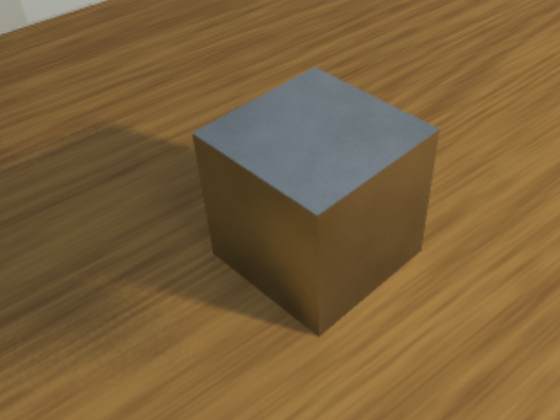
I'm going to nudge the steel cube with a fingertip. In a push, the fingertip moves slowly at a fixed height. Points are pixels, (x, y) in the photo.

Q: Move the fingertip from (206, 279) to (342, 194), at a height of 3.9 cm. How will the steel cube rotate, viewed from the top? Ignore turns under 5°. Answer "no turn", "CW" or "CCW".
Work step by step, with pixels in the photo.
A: In the photo, it goes mostly right.
The center of mass is at (316, 196). Projected to the push's height, it's at (316, 153).
The push's line passes below the center of mass.
Pushing right, below the center of mass, turns it counterclockwise.
Answer: CCW
